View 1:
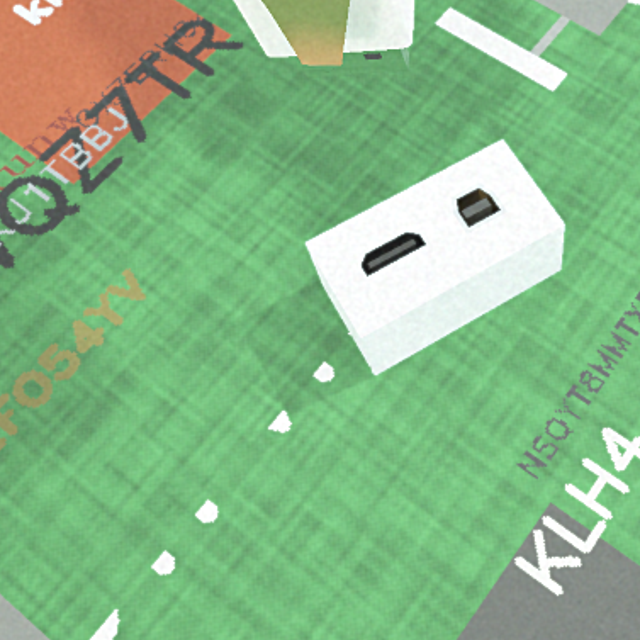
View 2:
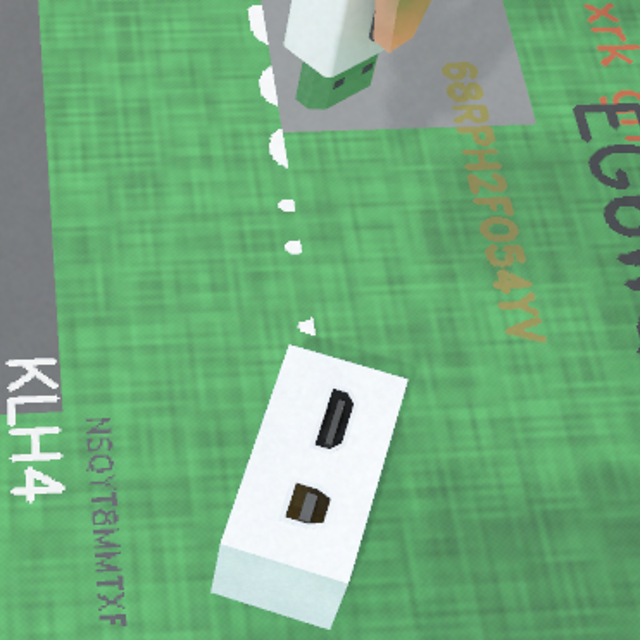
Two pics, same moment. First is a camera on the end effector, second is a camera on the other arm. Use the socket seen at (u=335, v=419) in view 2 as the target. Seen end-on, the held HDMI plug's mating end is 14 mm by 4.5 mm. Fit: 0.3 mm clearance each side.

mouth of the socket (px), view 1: [391, 251]
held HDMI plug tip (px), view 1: [359, 61]
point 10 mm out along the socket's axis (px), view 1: [386, 230]
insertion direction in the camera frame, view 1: [0.01, 0.48, 0.88]
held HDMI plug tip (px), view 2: [337, 91]
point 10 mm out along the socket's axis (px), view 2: [344, 393]
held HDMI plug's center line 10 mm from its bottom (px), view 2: [350, 35]
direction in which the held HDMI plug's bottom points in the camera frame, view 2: [-0.07, 0.56, 0.82]
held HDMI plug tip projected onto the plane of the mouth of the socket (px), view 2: [271, 392]
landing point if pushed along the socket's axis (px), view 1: [416, 308]
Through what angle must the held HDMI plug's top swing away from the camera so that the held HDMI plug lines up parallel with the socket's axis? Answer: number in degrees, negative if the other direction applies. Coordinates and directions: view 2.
-7.3
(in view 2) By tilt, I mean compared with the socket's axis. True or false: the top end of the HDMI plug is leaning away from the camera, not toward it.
True
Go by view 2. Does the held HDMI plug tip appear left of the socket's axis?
yes
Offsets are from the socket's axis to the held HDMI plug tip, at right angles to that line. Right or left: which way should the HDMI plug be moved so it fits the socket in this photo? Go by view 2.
right
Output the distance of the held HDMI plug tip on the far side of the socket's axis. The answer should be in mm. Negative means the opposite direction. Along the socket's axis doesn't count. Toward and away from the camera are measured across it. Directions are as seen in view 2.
2.8
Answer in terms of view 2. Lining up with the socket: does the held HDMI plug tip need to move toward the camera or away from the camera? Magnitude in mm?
2.8 mm toward
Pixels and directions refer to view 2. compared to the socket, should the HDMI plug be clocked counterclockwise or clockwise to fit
counterclockwise
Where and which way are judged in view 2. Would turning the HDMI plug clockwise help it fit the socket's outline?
No.
